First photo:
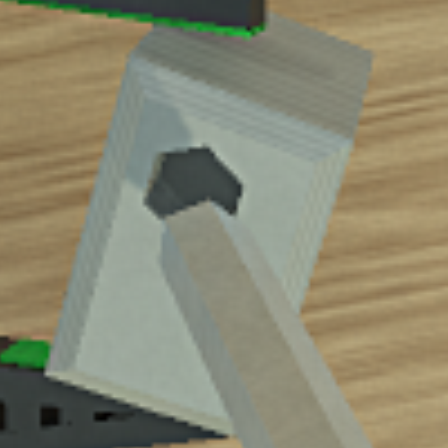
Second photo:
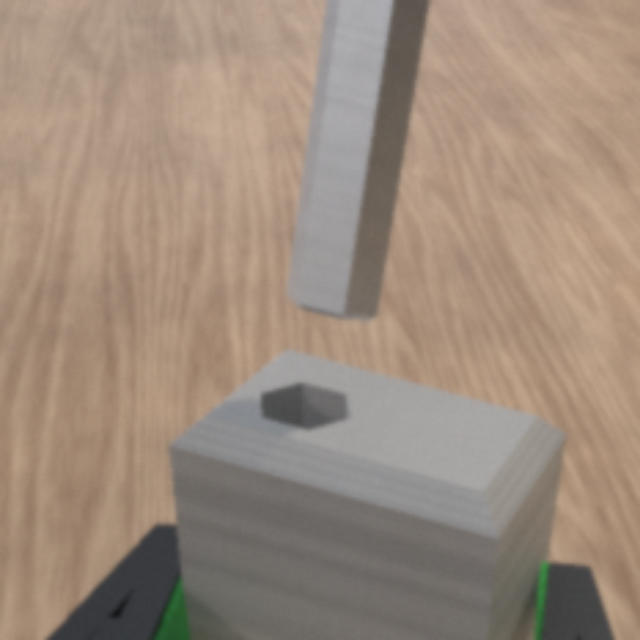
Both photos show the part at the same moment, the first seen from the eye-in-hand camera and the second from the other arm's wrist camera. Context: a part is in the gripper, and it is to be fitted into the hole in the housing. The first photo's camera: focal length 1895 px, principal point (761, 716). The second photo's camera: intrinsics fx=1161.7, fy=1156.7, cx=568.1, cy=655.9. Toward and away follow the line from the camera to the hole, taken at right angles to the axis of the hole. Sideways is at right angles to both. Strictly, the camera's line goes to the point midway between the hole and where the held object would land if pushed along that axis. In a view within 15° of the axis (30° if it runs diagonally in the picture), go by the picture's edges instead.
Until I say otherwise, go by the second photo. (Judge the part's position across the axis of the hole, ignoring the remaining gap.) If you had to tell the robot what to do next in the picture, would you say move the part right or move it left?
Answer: I'd say move it left.
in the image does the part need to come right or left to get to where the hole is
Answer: left
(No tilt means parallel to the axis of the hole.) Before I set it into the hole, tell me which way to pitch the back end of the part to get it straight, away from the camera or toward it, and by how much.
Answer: Toward the camera by 16°
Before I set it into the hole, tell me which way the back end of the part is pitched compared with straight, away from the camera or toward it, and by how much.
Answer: Away from the camera by 16°
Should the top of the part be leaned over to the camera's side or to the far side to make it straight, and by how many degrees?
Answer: To the camera's side, 16 degrees.
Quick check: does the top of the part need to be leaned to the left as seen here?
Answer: Yes.
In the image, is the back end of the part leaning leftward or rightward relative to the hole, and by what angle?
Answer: Rightward, 9°
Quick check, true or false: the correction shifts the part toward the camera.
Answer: True
